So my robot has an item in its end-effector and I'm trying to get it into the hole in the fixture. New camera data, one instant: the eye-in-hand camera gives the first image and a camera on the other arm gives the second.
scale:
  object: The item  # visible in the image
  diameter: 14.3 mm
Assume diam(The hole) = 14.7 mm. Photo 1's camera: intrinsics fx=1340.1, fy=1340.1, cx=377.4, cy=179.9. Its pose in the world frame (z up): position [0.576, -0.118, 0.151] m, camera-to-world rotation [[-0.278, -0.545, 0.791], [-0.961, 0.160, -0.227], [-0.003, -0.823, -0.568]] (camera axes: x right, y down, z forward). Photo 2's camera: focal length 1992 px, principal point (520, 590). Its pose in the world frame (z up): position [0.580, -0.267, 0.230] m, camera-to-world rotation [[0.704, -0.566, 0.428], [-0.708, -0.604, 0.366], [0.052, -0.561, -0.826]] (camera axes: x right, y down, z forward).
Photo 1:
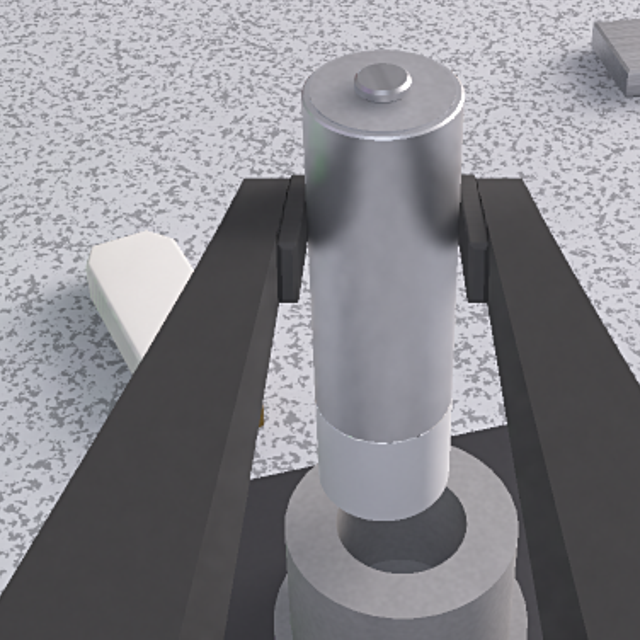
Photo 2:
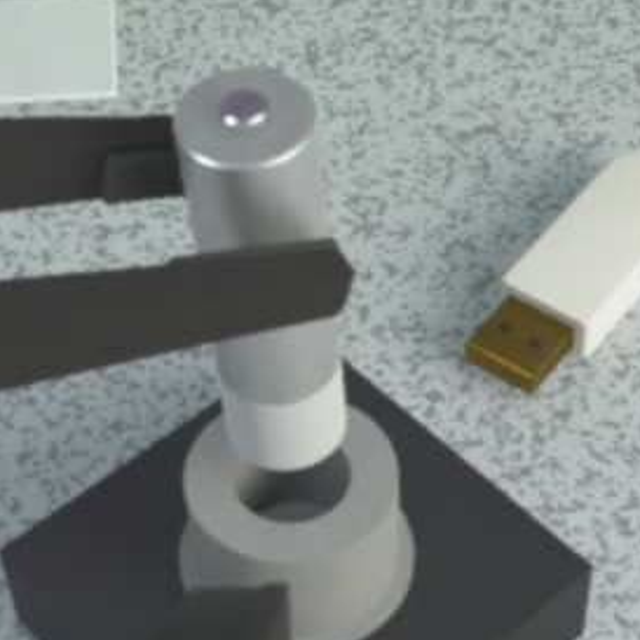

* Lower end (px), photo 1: (383, 471)
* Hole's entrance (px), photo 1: (401, 521)
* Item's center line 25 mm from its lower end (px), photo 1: (383, 302)
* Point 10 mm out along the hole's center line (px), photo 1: (402, 458)
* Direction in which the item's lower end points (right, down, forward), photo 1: [0.00, 0.80, 0.60]
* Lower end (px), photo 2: (287, 424)
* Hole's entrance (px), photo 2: (291, 475)
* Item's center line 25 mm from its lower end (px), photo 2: (267, 284)
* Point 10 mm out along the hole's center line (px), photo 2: (287, 423)
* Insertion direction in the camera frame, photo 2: [-0.05, 0.56, 0.83]
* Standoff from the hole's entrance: 7 mm
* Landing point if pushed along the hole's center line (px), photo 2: (289, 461)
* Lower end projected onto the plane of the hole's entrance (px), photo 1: (383, 516)

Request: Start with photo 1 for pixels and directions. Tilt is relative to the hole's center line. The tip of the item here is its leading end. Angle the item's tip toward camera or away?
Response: toward

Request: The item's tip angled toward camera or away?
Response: away

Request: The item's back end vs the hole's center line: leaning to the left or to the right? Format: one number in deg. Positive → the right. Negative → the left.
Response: 0

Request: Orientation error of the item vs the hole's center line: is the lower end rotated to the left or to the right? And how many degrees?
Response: 0°

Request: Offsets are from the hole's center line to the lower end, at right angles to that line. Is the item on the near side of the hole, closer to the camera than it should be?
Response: No

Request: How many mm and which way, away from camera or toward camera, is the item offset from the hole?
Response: 1 mm away from the camera.

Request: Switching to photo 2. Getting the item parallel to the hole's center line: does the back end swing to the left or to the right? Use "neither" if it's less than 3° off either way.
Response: neither

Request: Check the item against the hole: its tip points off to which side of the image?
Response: Right
